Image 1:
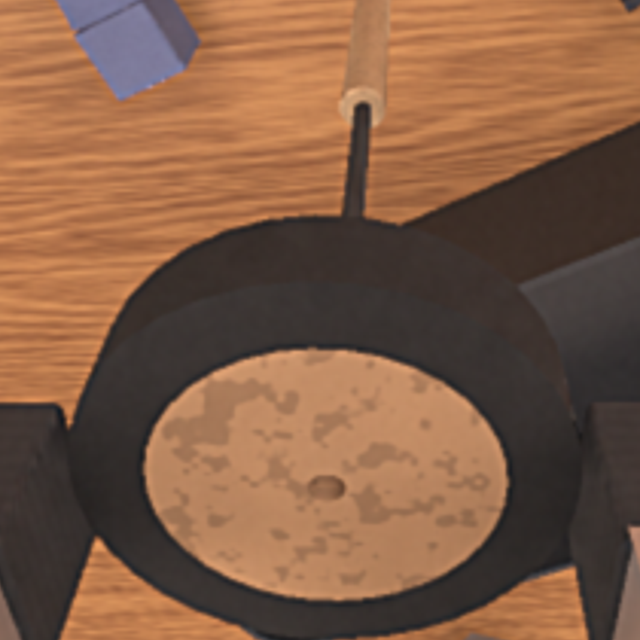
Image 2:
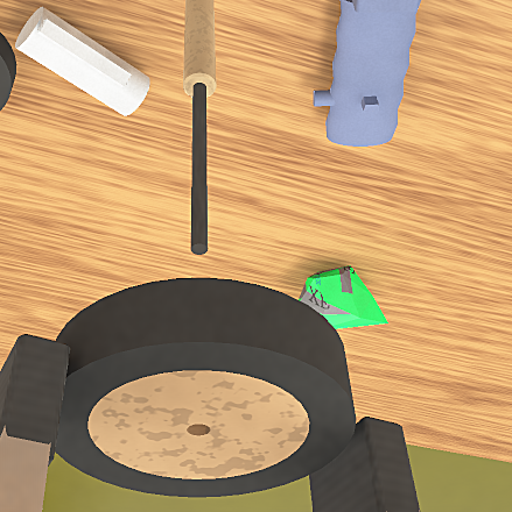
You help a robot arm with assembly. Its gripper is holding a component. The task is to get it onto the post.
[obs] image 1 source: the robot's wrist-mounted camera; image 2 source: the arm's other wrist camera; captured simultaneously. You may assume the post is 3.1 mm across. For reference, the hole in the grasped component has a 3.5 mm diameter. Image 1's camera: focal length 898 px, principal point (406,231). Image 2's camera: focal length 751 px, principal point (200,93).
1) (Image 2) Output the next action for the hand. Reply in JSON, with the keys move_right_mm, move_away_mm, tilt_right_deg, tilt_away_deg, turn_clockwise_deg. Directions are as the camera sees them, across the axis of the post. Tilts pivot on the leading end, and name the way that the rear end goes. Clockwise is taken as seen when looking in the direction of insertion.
{"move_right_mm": 0.1, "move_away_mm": -0.1, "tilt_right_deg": 0, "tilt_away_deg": 0, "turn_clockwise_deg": 0}
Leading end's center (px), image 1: (334,405)
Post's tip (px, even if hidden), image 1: (347,274)
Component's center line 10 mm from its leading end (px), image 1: (327,483)
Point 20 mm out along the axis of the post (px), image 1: (336,387)
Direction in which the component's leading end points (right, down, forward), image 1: [0.00, -0.54, 0.84]
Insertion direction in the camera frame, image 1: [0.00, -0.54, 0.84]
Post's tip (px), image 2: (199,249)
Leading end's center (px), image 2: (198,364)
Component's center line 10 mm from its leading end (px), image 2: (198,425)
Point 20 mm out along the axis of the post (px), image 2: (199,348)
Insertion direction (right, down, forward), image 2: [0.00, -0.63, 0.77]
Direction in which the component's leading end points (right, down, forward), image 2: [0.00, -0.63, 0.77]
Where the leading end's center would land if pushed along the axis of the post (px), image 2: (199,249)
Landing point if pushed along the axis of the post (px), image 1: (347,273)

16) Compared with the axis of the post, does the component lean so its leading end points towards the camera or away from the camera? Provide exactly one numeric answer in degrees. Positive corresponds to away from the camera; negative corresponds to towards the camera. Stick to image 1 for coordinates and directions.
0
